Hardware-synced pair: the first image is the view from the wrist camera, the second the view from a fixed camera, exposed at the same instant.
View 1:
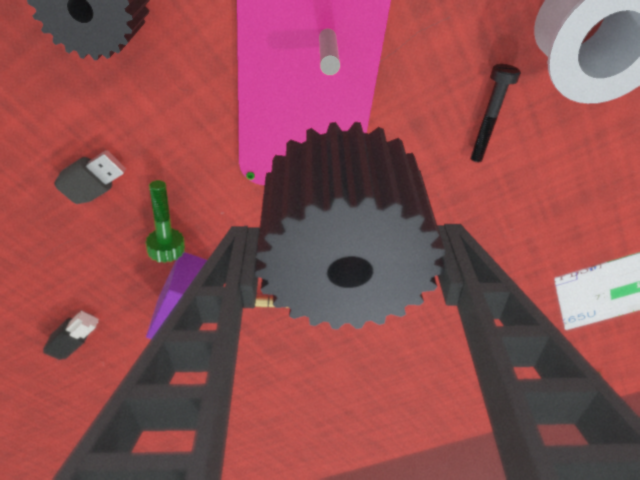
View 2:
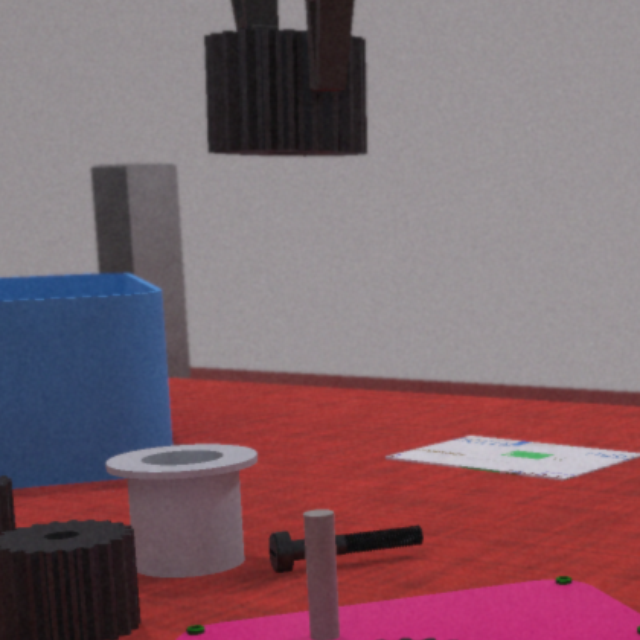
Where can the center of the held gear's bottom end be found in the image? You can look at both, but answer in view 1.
(342, 191)

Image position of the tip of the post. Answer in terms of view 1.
(330, 65)

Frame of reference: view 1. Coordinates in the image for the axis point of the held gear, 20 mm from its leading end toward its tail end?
(348, 257)

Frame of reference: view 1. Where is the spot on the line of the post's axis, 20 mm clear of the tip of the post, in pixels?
(332, 89)

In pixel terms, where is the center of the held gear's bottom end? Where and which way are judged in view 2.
(288, 153)

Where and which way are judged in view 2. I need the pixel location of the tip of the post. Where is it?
(318, 513)

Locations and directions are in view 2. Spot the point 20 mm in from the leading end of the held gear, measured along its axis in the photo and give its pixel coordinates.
(285, 57)

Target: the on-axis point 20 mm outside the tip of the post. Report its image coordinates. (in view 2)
(314, 425)

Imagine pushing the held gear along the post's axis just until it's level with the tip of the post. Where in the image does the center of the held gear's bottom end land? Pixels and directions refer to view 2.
(307, 514)

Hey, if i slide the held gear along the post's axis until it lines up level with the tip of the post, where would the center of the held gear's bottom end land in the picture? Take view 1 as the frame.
(330, 57)

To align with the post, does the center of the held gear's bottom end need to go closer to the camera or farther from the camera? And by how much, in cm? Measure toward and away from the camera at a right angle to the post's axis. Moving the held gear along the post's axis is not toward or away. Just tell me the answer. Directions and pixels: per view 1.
Farther, 0.3 cm

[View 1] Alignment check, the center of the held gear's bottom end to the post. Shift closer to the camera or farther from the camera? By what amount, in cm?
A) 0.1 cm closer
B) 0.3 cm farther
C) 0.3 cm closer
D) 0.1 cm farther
B

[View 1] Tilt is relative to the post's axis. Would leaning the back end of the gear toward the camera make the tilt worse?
No

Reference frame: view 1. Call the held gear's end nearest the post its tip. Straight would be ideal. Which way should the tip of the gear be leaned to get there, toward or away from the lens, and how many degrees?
Away from the lens, 1.9°
